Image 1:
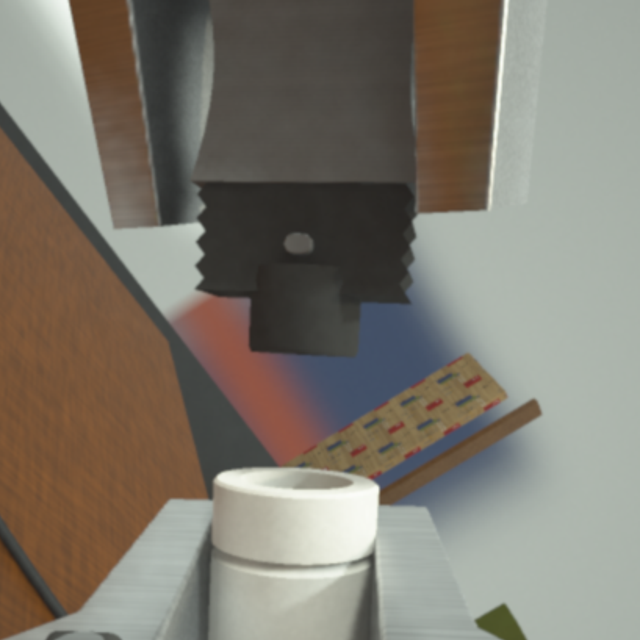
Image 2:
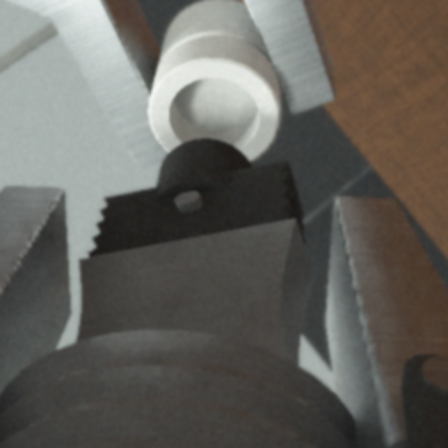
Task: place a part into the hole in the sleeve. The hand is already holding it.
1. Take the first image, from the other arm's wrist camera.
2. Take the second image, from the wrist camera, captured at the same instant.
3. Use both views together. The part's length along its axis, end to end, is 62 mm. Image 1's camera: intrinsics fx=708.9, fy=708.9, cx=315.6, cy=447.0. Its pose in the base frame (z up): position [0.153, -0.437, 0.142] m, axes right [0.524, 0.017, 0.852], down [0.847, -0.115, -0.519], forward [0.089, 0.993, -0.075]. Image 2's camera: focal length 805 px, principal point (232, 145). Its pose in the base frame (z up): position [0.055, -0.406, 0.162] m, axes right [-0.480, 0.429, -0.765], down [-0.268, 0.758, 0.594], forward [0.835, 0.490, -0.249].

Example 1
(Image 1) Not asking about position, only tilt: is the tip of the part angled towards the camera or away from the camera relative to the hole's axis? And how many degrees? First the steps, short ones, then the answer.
If it were straight, the part would be seen about 91° from end-on
It's seen about 91° from end-on
Its back end leans 91 - 91 = 0°
Final answer: 0 deg
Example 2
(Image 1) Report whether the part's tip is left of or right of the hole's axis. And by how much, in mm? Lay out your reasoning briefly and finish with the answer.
Tip at (303, 354), hole at (296, 479)
Gap along the axis ≈ 15.6 mm
Pushed straight in, it lands at (296, 479)
Its miss has a component of 0.0 px left
Scale that way ≈ 7.94 px/mm
Offset = 0.0 / 7.94 = 0.0 mm
Final answer: 0.0 mm
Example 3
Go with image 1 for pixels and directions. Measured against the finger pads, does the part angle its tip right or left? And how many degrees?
0 deg
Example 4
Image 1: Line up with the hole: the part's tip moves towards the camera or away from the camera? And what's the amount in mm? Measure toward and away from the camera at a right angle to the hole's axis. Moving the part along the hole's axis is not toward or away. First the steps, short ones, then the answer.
Image 1: tip at (303, 354), hole at (296, 479)
Image 2: tip at (207, 176), hole at (214, 117)
Let g be the gap along the axis, d the offset away from image 1's camera, and s the offset to the right in image 1
s ≈ 0.0 mm
In image 1 it looks 15.4 mm out along the axis: 0.99 g + 0.16 d = 15.4
In image 2 it looks 8.3 mm out along the axis: 0.53 g + 0.7 d + 0.47 s = 8.3
Solving: g = 15.5 mm, d = 0.1 mm
Final answer: 0.1 mm towards
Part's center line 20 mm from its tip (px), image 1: (311, 186)
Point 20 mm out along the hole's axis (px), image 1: (304, 318)
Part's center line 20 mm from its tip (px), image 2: (196, 274)
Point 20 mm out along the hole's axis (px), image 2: (205, 195)
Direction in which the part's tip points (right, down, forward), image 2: [0.04, -0.56, 0.83]
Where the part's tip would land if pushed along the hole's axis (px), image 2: (214, 117)
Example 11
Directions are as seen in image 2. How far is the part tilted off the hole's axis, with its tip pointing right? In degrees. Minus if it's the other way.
0
